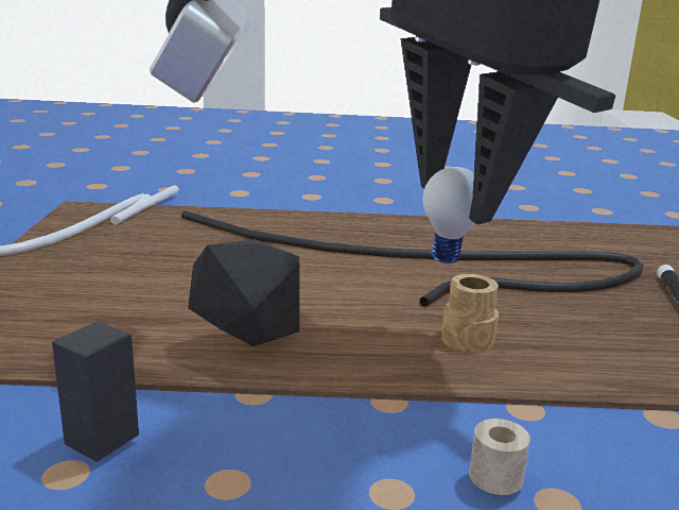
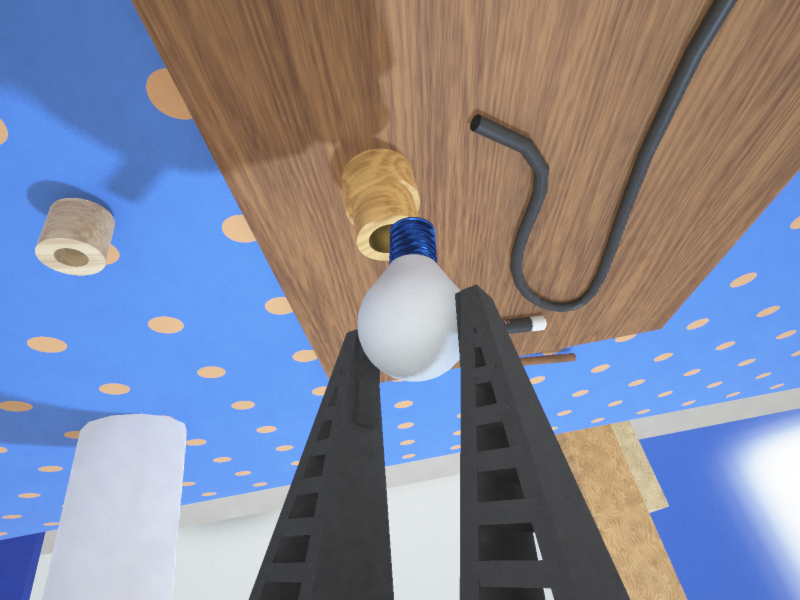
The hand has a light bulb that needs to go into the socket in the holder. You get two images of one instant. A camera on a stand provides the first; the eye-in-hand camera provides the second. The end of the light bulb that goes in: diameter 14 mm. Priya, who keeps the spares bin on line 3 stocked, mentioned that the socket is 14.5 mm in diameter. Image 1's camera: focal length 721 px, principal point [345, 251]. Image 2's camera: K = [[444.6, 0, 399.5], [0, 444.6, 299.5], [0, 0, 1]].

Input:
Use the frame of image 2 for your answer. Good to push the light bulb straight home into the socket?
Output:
No. Swing the light bulb's tail end 10° to the right, pivoting on its leading end. Shift the light bulb 8 mm to the left and 14 mm away from the viewer. Then push it straight in.
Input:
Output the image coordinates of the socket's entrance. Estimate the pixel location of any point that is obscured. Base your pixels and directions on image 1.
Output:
[474, 283]
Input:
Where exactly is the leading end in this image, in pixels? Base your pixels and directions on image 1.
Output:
[445, 256]
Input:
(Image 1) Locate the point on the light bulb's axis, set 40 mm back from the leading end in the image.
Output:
[457, 182]
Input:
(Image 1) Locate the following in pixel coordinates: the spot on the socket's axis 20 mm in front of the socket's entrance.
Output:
[478, 244]
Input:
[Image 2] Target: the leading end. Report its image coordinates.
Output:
[412, 231]
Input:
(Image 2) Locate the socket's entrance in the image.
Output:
[390, 239]
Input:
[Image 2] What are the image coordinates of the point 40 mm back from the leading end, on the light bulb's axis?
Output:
[414, 353]
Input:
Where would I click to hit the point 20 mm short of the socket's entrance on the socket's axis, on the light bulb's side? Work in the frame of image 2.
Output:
[400, 286]
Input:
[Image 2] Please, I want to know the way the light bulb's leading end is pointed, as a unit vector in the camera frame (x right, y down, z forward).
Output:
[0.00, -0.86, 0.52]
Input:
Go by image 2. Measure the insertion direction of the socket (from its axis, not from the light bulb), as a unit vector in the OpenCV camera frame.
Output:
[-0.17, -0.82, 0.54]
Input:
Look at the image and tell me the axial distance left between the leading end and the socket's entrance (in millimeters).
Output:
11 mm
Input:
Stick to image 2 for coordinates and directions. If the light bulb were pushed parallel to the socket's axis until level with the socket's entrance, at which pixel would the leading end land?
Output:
[406, 205]
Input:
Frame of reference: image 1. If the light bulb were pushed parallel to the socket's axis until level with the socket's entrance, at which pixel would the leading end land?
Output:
[443, 276]
